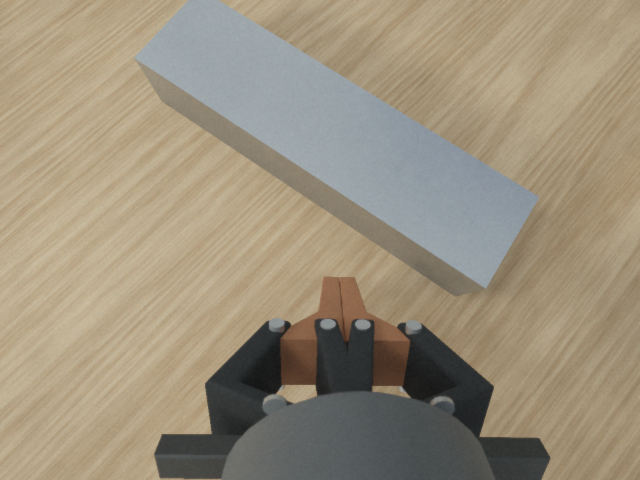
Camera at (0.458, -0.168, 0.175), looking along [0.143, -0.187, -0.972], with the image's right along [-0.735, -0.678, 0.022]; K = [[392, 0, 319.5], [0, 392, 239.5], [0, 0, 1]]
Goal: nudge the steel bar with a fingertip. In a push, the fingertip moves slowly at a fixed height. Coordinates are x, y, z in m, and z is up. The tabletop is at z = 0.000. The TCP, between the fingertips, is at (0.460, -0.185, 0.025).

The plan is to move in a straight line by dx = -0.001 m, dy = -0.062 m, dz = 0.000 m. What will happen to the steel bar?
It slides, and turns counterclockwise by about 20° (seen from above).
